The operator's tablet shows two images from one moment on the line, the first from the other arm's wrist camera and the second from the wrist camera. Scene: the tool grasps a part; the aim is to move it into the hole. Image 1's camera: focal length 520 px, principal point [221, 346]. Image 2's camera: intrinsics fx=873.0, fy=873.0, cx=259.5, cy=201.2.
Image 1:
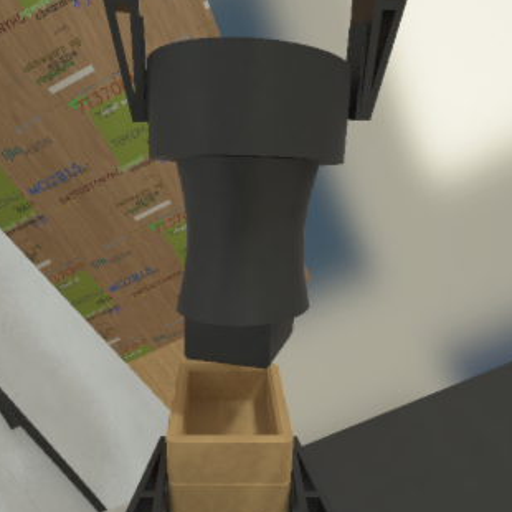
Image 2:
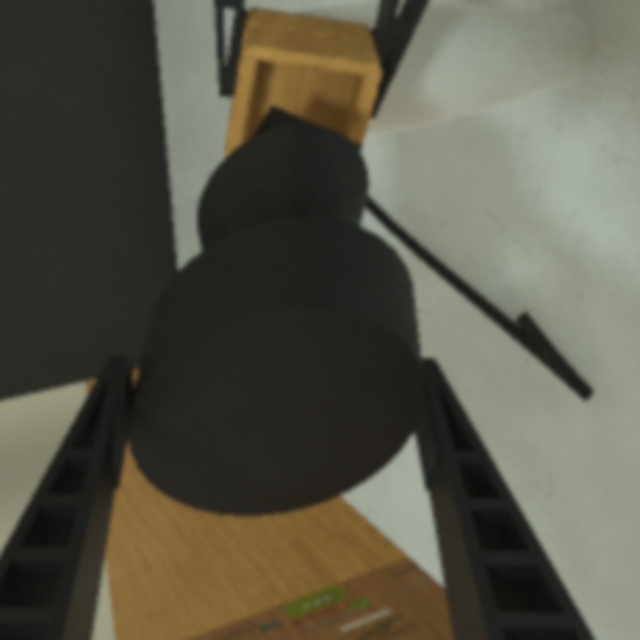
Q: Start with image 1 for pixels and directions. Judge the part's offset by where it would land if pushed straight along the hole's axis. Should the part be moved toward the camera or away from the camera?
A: toward the camera
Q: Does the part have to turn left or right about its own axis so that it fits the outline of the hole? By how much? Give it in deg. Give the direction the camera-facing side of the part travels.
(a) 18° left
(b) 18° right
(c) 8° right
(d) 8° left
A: b
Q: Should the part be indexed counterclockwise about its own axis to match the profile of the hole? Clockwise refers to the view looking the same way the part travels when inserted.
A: yes
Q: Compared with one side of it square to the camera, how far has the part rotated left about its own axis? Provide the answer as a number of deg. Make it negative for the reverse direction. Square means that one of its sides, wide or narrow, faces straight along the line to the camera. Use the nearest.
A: 15
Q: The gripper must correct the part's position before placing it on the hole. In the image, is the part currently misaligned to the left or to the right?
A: To the right
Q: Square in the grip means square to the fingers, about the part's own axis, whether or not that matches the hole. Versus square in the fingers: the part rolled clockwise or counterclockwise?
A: clockwise
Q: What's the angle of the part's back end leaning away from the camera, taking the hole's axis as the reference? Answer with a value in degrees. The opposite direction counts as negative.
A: 8
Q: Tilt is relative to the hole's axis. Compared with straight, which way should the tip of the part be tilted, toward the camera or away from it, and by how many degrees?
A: Away from the camera, 8°
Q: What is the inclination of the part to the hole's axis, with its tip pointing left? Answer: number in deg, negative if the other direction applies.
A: 1
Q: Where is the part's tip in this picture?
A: [242, 346]
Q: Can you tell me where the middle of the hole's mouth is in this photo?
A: [228, 396]
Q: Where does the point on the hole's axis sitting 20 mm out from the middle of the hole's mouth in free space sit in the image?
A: [229, 327]
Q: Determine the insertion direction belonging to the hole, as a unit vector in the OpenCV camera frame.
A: [0.00, 0.90, 0.43]
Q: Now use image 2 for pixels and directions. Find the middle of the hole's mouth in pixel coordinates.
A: [297, 136]
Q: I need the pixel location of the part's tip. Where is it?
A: [282, 172]
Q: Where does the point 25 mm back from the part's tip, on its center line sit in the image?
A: [278, 254]
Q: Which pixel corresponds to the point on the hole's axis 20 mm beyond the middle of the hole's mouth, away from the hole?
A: [300, 184]
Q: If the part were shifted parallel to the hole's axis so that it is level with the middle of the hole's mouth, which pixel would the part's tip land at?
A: [281, 139]
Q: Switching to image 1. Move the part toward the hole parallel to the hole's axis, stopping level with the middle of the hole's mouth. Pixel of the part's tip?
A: [241, 394]
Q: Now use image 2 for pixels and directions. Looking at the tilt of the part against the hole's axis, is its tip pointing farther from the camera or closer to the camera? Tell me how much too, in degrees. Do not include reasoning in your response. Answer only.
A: 7° closer
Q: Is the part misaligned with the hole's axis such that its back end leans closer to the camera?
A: no
